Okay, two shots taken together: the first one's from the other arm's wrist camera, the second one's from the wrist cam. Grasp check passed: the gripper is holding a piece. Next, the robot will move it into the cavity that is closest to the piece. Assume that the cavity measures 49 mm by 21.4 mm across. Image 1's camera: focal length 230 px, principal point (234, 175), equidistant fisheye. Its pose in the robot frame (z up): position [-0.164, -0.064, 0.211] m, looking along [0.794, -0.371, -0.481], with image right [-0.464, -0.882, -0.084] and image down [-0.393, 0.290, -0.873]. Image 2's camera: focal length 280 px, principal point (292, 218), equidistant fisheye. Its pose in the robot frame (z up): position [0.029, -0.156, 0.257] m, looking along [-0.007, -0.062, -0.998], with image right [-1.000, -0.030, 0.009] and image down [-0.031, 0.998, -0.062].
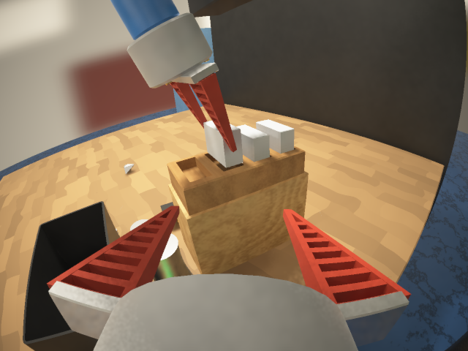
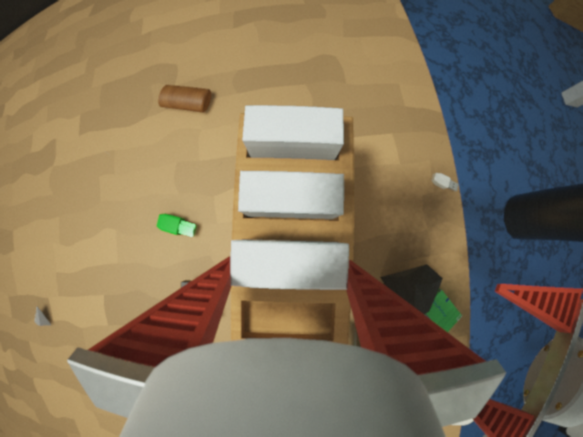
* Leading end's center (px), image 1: (224, 157)
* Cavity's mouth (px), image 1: (222, 159)
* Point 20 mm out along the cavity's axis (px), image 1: (220, 140)
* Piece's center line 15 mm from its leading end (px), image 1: (222, 143)
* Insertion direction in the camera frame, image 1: [0.08, 0.87, 0.48]
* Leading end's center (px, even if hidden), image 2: (289, 258)
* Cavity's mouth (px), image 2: (289, 261)
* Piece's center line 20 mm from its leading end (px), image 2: (289, 262)
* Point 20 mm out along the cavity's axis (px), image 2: (289, 265)
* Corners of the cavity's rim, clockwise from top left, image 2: (241, 238), (338, 241), (336, 283), (240, 280)
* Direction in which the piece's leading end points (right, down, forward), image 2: [-0.01, 0.06, 1.00]
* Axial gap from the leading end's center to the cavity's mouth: 1.4 mm
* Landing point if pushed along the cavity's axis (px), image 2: (289, 258)
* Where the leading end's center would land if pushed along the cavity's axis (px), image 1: (224, 158)
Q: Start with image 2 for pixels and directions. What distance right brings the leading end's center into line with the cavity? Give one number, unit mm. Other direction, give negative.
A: -0.2
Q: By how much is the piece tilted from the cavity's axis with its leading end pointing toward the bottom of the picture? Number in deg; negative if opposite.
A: 0.0
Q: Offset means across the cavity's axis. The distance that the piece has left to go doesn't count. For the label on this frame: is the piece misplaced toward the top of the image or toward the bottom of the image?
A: Top
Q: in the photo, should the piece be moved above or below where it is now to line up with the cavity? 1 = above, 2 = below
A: 2
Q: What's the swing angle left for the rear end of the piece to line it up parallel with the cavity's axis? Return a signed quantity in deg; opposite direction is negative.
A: 0.0
